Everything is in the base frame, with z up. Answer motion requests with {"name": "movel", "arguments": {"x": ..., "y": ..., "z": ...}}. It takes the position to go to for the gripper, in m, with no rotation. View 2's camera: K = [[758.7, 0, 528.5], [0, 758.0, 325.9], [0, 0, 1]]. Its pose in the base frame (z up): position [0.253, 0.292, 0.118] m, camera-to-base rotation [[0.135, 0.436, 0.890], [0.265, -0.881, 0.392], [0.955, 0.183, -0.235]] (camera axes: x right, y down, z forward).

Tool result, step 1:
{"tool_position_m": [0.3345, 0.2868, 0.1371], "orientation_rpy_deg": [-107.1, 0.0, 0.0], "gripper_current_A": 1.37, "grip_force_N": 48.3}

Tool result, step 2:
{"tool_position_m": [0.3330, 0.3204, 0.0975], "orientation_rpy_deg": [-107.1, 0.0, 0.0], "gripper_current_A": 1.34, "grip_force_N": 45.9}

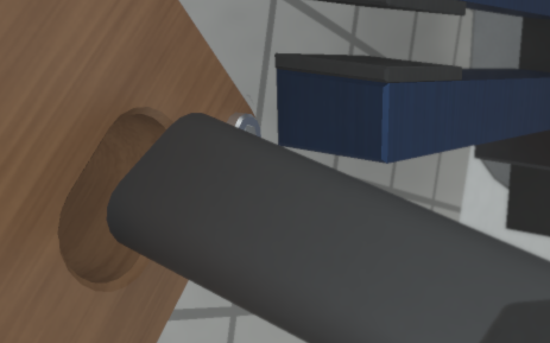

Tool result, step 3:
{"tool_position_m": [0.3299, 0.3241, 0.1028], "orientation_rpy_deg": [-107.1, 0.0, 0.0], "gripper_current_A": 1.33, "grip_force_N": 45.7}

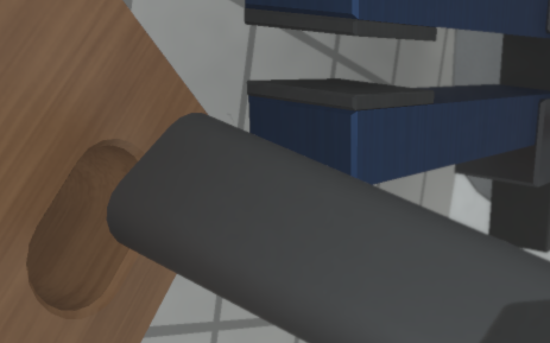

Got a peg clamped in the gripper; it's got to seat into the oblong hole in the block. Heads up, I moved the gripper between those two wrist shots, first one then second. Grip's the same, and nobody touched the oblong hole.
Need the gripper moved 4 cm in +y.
{"name": "movel", "arguments": {"x": 0.3299, "y": 0.3641, "z": 0.1028}}
